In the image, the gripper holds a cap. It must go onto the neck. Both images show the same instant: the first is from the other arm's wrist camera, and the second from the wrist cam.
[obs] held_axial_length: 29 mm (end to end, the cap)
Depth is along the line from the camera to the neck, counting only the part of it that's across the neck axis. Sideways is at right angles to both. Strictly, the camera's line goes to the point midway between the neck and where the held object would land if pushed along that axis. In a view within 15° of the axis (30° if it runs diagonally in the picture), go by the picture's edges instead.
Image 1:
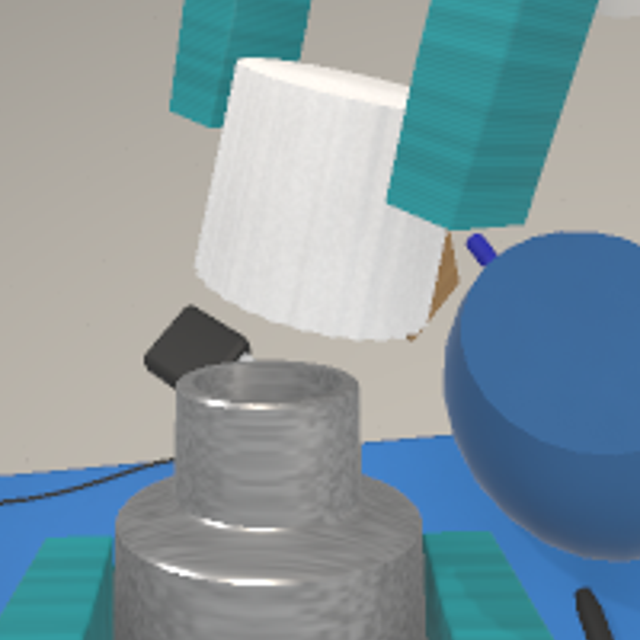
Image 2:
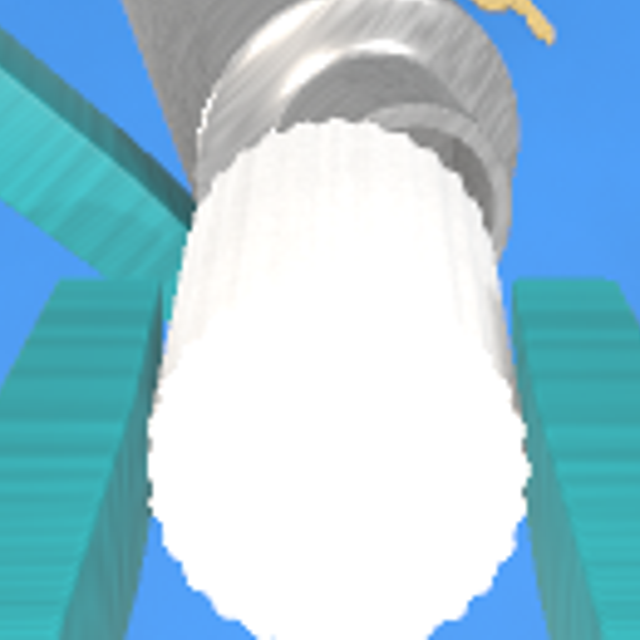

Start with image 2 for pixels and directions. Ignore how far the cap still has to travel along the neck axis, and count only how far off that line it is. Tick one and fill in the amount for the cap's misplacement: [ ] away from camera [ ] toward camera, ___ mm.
Toward camera, 9 mm

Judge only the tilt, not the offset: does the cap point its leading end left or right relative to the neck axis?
Right

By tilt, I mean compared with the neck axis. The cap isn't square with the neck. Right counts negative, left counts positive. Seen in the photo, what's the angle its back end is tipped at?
15.0°
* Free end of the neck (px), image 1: [267, 380]
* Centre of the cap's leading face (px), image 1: [310, 287]
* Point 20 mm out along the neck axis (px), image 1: [265, 242]
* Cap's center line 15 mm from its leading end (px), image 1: [332, 183]
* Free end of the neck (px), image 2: [407, 221]
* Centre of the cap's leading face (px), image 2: [339, 272]
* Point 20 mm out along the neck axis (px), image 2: [467, 316]
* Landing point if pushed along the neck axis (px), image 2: [304, 204]
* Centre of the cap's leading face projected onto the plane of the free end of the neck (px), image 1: [312, 401]

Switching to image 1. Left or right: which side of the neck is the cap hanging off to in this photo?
right

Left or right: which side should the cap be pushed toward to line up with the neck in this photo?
left
